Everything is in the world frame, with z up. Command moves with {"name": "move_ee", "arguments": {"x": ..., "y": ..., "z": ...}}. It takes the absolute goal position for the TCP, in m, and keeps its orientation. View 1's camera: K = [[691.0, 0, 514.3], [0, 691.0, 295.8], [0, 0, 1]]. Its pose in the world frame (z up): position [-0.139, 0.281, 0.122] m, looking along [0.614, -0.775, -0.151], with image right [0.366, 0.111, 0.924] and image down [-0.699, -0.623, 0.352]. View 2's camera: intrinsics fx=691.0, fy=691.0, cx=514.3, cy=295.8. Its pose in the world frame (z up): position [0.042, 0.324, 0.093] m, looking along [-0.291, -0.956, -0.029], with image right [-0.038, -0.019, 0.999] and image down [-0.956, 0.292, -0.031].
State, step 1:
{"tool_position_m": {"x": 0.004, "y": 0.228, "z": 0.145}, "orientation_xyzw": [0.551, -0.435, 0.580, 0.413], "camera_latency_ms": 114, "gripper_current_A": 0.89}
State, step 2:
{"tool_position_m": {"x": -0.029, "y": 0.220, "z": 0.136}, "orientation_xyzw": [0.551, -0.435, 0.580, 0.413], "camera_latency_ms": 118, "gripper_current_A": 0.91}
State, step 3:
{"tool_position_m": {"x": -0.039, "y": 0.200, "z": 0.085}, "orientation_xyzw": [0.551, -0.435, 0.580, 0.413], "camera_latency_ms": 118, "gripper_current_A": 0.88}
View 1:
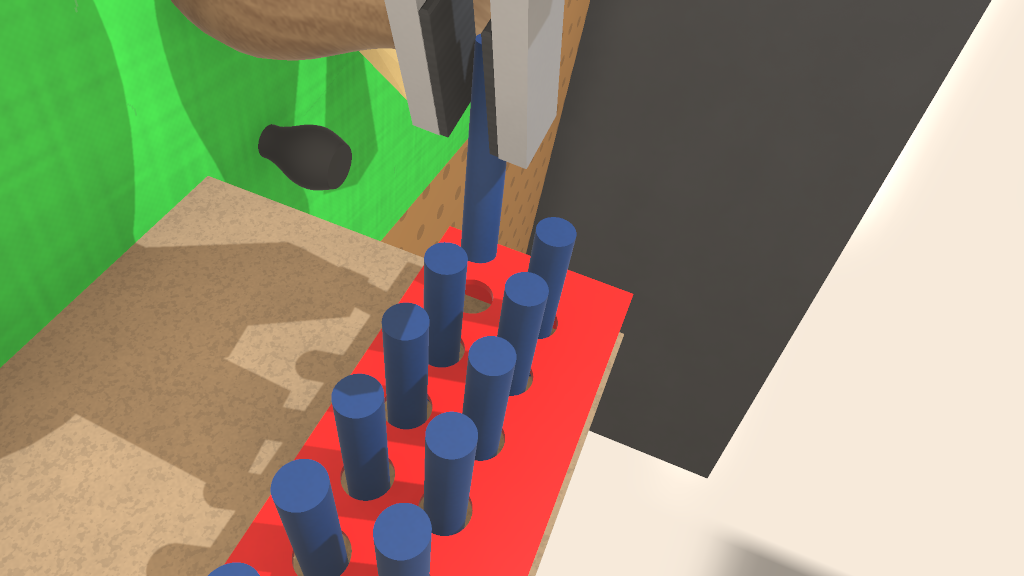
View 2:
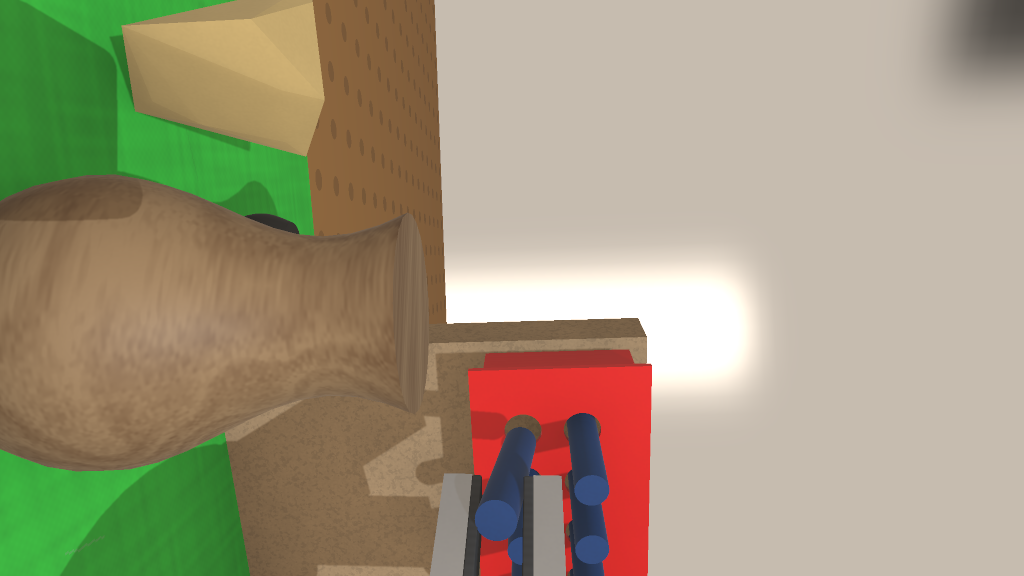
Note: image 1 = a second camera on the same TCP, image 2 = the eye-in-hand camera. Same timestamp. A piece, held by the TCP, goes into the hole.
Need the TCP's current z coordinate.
0.085
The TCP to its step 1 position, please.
{"name": "move_ee", "arguments": {"x": 0.004, "y": 0.228, "z": 0.145}}
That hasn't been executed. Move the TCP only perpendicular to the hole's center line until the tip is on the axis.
{"name": "move_ee", "arguments": {"x": -0.042, "y": 0.200, "z": 0.085}}
